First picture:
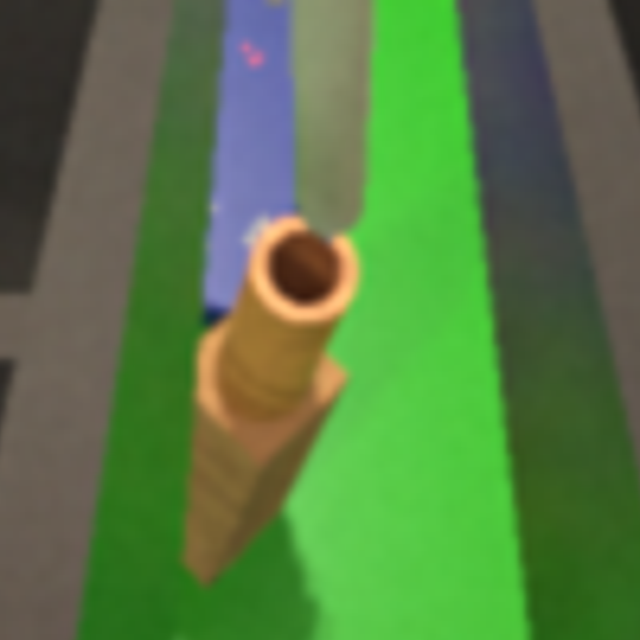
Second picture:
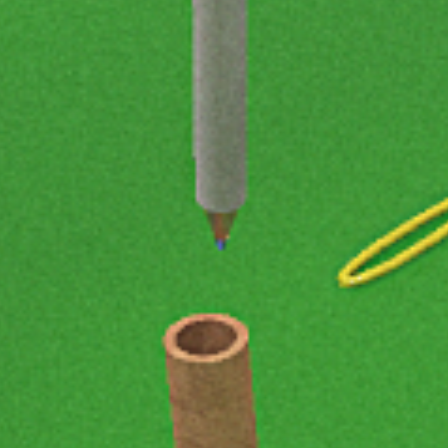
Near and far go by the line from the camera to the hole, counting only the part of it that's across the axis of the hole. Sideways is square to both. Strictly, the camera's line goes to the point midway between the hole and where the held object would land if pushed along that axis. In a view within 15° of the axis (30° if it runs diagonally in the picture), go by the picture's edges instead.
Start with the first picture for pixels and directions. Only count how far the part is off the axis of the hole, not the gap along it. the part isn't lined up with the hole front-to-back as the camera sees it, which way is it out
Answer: forward, toward the camera
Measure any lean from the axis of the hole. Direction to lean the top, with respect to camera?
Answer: Away from the camera.
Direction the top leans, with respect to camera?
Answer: Toward the camera.
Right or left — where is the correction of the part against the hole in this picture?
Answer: Left
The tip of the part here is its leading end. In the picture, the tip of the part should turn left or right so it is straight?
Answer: left
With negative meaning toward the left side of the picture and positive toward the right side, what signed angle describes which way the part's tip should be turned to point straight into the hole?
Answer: -8°
